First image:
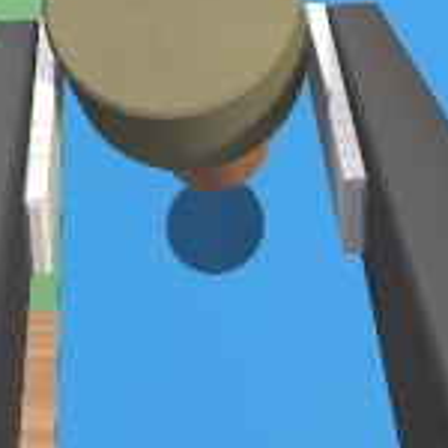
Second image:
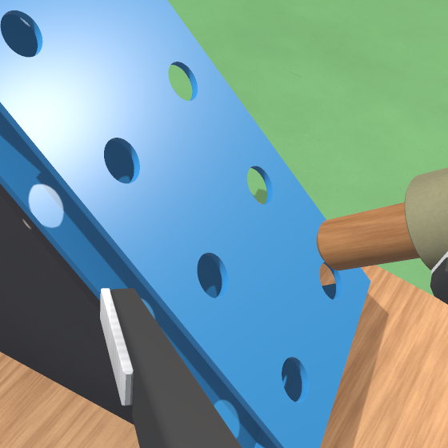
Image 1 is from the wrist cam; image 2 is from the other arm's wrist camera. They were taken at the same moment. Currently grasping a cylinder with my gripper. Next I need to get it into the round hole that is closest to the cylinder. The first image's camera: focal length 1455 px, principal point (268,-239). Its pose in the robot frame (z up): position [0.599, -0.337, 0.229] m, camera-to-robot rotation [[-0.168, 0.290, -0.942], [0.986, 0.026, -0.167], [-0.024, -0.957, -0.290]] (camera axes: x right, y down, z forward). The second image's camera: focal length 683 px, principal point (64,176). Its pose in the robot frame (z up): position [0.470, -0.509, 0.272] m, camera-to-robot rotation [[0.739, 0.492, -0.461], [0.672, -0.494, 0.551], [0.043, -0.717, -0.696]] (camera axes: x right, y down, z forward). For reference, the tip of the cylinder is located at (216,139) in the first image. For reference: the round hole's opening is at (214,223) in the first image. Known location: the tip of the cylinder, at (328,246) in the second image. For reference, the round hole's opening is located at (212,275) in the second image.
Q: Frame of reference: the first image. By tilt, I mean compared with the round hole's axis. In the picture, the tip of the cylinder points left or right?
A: right
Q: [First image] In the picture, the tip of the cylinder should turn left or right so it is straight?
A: left
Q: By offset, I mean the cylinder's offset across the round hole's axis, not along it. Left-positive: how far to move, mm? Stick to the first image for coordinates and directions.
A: 0.8 mm
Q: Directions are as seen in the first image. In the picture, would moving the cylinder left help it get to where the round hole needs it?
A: Yes
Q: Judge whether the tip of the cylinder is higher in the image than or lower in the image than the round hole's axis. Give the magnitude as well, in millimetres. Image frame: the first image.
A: 0.1 mm higher
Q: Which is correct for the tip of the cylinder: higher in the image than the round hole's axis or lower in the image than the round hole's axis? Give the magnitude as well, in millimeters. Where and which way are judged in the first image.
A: 0.1 mm higher
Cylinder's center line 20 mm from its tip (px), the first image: (198,82)
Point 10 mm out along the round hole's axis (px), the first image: (213,204)
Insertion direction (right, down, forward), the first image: [-0.02, 0.52, 0.85]
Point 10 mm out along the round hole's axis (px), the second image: (238,269)
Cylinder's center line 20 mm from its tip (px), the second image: (400,232)
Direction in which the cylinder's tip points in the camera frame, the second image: [-0.56, 0.25, 0.79]
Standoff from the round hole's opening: 39.7 mm
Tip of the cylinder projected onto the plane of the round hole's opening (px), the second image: (213,273)
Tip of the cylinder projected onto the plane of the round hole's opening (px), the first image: (220,222)
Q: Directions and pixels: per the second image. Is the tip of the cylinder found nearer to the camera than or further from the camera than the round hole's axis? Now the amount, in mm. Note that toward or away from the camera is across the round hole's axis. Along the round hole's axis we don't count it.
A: 0.6 mm further
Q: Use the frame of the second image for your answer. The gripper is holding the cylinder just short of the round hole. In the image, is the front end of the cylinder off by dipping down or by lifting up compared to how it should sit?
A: up
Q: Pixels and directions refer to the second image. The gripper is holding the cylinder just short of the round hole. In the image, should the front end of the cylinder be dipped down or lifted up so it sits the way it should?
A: down
